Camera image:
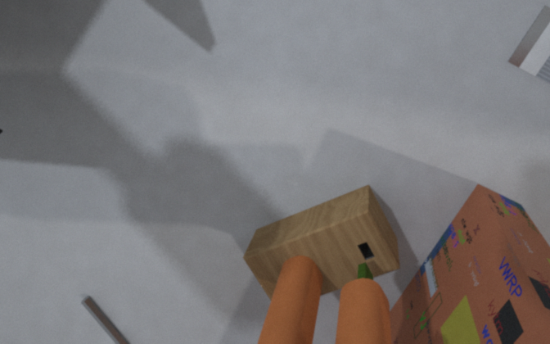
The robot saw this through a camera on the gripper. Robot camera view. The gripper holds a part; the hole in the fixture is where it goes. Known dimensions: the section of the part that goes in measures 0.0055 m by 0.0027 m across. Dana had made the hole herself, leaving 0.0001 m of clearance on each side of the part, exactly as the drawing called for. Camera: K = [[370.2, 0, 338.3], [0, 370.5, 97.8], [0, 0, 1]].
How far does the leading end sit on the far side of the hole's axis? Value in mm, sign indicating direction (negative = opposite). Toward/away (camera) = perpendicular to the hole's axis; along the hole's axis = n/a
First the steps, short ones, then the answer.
Leading end at [365, 269], hole at [366, 251]
Gap along the axis ≈ 4.8 mm
Pushed straight in, it lands at [365, 259]
Its miss has a component of 8.2 px away from the camera
Scale that way ≈ 2.51 px/mm
Offset = 8.2 / 2.51 = 3.3 mm
Answer: 3.3
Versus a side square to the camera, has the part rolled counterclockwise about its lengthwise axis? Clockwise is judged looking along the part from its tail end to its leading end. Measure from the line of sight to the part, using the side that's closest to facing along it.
yes
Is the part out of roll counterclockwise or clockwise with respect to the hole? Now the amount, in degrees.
0°
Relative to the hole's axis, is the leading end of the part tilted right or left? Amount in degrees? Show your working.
Leading end at [365, 269]
20 mm back along its center line: [364, 323]
If it were straight, that would be at [364, 323]
The difference has a component of 0.0 px left
At about 3.71 px/mm, that's 0.0 / 3.71 = 0.0 mm
Its tail end leans asin(0.0 / 20) = 0° that way
Answer: 0°
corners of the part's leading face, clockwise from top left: [358, 264], [365, 261], [373, 274], [365, 277]
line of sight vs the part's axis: 41°
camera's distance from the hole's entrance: 13.3 cm
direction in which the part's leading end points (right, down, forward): [0.09, -0.28, 0.95]
